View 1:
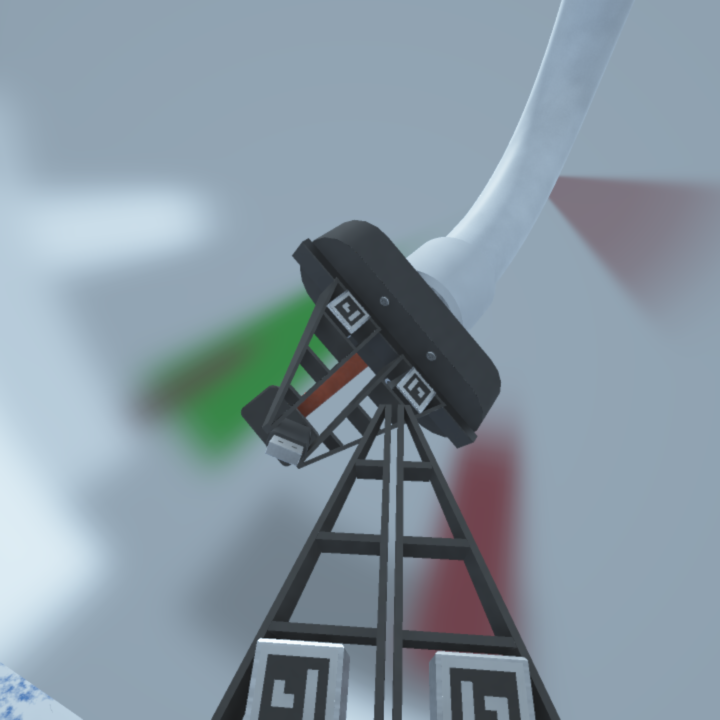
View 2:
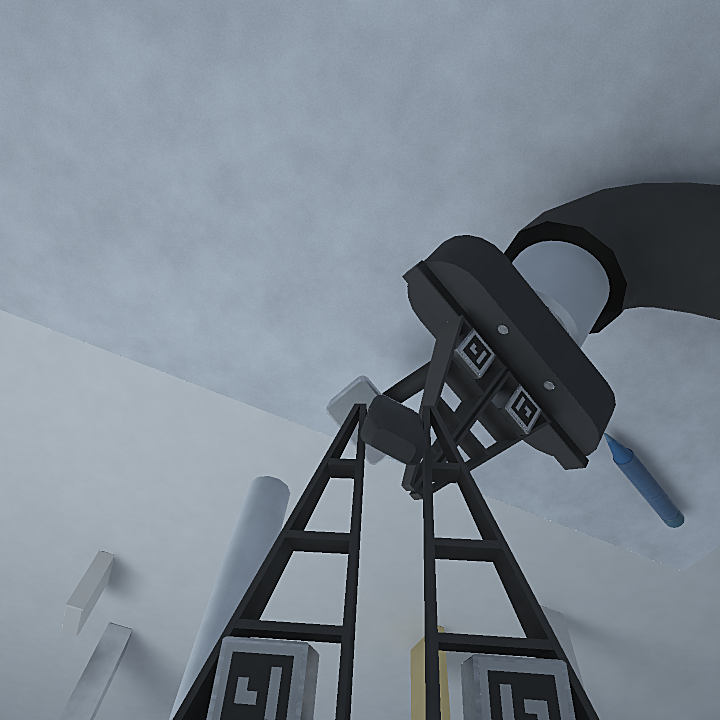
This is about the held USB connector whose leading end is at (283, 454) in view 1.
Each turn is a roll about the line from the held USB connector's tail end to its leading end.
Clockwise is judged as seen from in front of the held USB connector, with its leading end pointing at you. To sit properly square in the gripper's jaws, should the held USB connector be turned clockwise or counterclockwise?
Clockwise

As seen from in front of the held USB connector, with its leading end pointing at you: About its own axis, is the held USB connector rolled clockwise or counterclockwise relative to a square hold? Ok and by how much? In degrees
Counterclockwise, 26 deg
